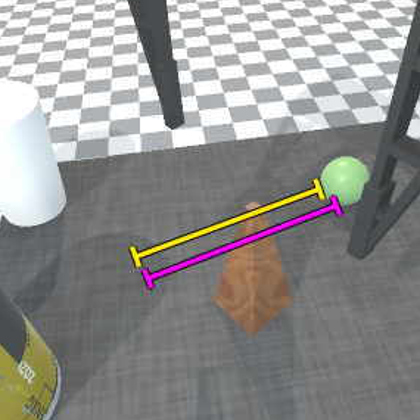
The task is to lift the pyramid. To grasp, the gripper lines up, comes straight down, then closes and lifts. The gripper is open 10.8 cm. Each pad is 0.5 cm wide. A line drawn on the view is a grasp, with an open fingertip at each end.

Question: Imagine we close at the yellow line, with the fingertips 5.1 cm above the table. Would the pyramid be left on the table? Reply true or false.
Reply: true
